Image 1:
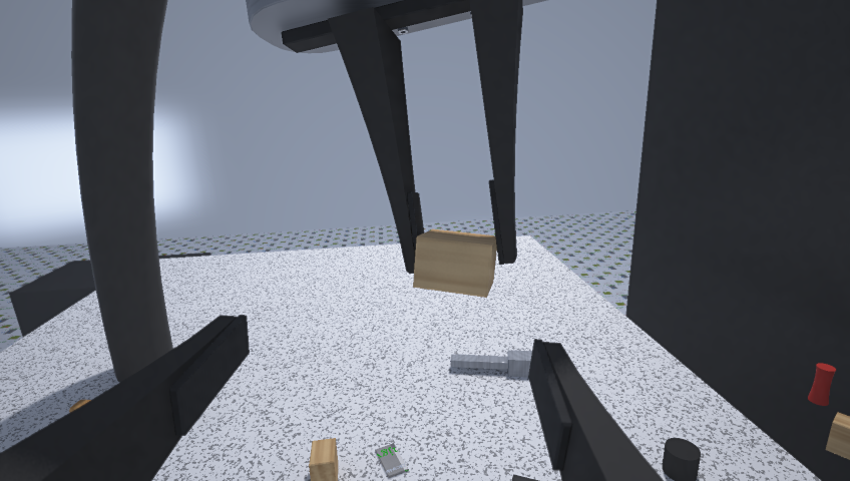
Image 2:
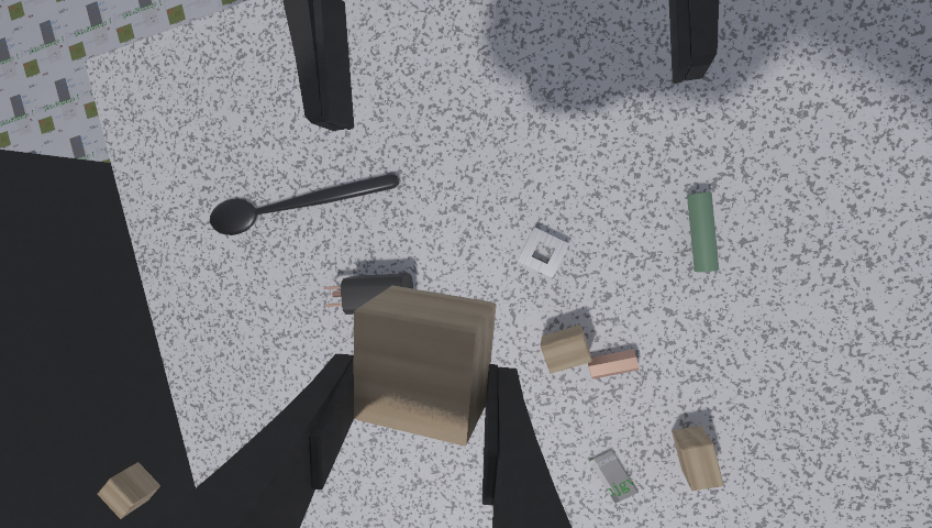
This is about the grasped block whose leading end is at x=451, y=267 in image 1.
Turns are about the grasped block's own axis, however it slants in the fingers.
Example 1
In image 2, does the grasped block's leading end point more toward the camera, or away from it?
toward
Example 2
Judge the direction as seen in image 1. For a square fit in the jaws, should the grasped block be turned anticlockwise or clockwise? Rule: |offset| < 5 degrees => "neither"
anticlockwise
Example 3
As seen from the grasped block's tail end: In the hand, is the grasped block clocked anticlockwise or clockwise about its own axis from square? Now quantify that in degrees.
anticlockwise, 13 degrees
